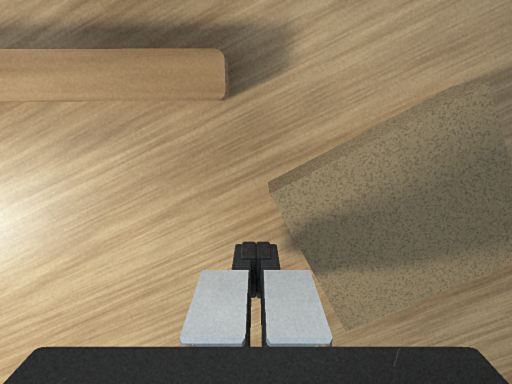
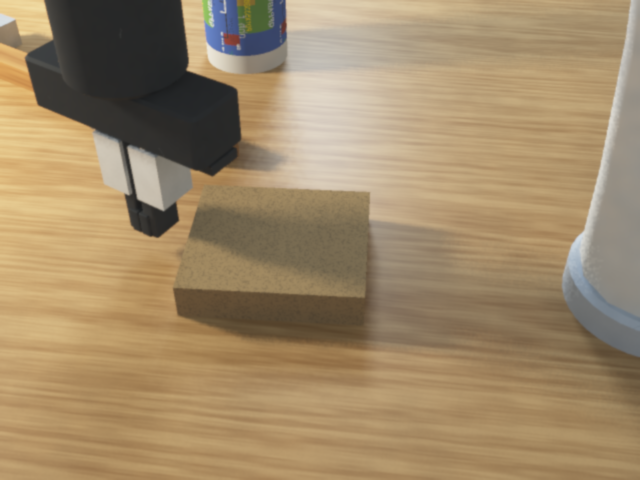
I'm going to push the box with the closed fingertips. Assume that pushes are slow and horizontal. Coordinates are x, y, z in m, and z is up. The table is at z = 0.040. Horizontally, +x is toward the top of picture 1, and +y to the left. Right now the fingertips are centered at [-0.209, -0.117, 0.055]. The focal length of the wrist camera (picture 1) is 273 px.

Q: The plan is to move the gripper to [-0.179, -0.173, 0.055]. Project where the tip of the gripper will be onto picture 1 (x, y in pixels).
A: [374, 204]

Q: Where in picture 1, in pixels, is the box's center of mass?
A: [396, 215]

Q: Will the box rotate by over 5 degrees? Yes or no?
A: Yes

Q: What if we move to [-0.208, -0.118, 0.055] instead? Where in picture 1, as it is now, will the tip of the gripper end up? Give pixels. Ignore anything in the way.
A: [257, 258]
